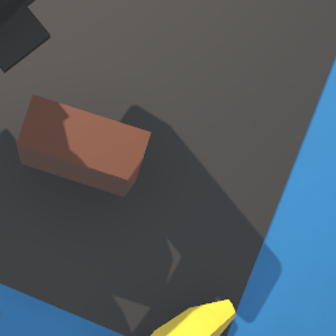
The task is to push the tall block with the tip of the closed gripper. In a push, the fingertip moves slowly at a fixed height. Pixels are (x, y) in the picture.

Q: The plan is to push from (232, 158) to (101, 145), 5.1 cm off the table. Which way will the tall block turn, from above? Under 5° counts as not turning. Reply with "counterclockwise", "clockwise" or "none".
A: none
